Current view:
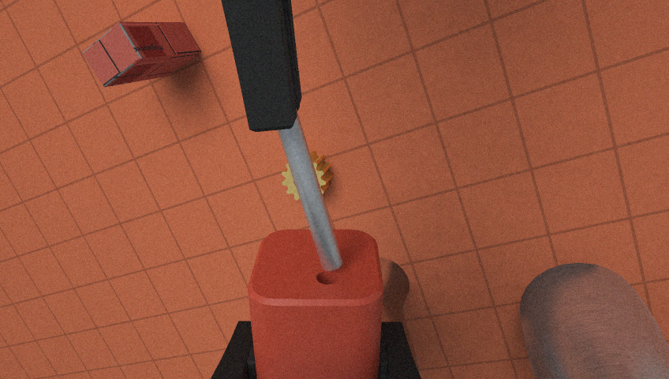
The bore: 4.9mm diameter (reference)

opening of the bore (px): [327, 277]
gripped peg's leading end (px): [333, 267]
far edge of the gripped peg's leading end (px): [333, 263]
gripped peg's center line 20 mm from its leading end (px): [308, 187]
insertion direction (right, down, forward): [0.00, 0.90, 0.43]
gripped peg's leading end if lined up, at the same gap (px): [327, 270]
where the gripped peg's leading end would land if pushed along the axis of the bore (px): [333, 273]
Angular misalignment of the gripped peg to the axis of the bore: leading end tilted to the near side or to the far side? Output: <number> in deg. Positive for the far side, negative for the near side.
-1
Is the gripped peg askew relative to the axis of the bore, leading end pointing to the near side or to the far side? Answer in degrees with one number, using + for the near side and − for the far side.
1
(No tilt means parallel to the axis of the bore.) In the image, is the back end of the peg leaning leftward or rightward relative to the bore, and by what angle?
Leftward, 15°
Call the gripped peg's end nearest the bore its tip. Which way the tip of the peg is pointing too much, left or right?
It points too much to the right.
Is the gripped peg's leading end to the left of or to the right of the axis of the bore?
right
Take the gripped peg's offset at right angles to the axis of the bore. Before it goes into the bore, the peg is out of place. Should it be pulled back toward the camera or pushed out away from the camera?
Pulled back
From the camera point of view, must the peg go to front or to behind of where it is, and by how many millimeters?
To front, 1 mm
